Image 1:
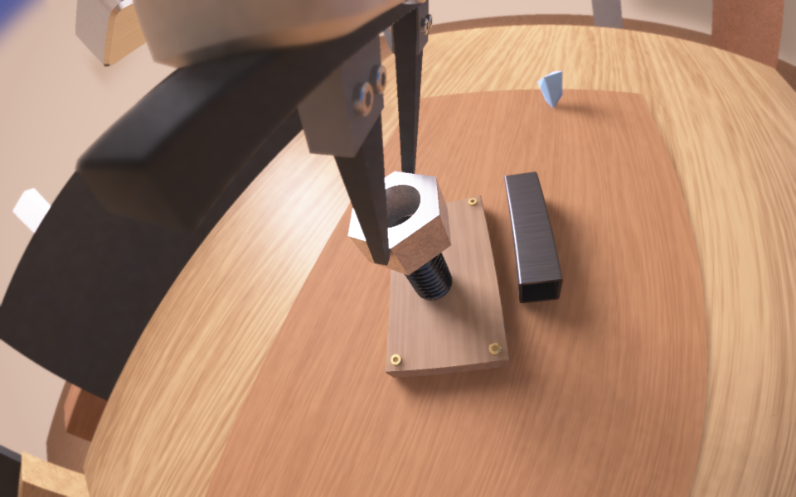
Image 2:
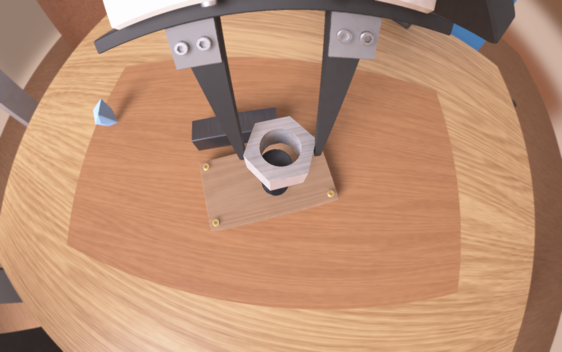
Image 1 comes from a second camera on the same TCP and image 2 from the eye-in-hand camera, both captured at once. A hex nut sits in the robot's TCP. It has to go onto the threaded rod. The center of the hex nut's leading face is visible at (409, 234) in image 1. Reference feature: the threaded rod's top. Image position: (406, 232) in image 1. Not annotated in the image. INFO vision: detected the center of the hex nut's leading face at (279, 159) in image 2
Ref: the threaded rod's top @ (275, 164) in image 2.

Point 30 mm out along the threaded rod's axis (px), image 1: (375, 176)
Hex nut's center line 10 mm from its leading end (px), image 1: (399, 218)
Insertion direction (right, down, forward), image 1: [0.36, 0.59, 0.73]
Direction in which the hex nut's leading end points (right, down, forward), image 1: [0.36, 0.57, 0.74]
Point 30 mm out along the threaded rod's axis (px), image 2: (275, 140)
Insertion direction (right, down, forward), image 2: [-0.02, 0.30, 0.95]
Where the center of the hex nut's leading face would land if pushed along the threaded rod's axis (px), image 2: (279, 160)
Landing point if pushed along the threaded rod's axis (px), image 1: (410, 236)
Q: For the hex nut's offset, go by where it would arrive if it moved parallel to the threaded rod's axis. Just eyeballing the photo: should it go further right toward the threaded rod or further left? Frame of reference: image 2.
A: It should go further left.
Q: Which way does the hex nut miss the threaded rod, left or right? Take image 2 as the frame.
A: right
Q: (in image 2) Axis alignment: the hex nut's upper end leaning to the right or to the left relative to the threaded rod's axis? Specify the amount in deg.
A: Right, 1°
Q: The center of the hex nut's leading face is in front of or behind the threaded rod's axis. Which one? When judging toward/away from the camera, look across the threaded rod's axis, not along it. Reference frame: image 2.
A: Behind
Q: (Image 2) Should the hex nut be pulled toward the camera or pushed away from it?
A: pulled
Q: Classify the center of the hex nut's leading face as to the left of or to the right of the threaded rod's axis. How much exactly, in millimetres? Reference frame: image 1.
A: Right, 0.6 mm
